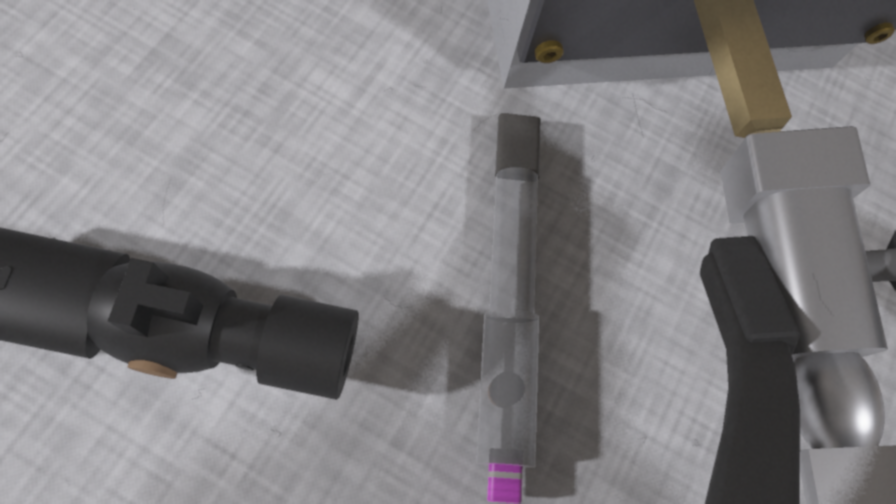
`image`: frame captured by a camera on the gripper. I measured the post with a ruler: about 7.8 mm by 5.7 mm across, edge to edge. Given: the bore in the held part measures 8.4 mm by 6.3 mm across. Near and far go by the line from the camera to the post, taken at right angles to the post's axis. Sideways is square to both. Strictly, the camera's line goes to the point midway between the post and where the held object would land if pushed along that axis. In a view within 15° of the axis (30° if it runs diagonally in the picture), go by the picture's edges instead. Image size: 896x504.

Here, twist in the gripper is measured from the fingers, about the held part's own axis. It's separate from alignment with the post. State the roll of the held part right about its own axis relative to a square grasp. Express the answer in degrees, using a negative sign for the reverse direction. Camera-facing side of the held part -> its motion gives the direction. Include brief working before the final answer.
Across its leading end, its midline runs from x=732, y=153 to x=836, y=146
Square in the fingers, that would run from x=731, y=153 to x=837, y=145
So it's rolled about 1° right
=> 1
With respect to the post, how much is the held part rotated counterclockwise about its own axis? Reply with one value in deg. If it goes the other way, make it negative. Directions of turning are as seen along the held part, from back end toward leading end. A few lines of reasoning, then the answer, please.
Across its leading end, its midline runs from x=732, y=153 to x=836, y=146
Matched to the post, that would run from x=735, y=149 to x=831, y=150
So it's rolled about 10° counterclockwise
=> 10
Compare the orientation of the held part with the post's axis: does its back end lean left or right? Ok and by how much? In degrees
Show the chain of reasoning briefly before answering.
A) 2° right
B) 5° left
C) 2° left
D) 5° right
Leading end at x=784, y=149
50 mm back along its center line: x=845, y=451
If it were straight, that would be at x=880, y=448
The difference has a component of 35.0 px left
At about 7.52 px/mm, that's 35.0 / 7.52 = 4.7 mm
Its back end leans asin(4.7 / 50) = 5° that way, so its leading end points right
=> B
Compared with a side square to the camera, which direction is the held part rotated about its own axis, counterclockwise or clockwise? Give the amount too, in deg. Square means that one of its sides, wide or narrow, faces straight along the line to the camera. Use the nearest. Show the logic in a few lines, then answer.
Across its leading end, its midline runs from x=732, y=153 to x=836, y=146
Square to the camera, that would run from x=730, y=162 to x=842, y=136
So it's rolled about 25° clockwise
=> clockwise, 25°
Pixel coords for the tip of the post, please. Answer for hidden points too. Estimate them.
x=765, y=133
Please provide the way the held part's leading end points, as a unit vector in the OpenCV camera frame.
[-0.05, -0.96, 0.29]
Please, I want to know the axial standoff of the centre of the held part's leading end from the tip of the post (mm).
3.8 mm
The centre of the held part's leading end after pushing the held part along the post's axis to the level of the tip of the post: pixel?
x=777, y=130
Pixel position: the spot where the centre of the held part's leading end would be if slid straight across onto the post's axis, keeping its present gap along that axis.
x=771, y=153
